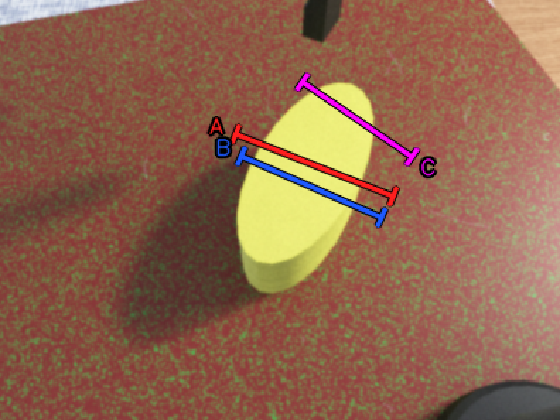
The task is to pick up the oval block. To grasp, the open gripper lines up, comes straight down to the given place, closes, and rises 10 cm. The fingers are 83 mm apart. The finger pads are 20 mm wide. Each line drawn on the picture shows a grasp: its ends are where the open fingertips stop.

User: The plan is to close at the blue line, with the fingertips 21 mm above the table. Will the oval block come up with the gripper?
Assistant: Yes
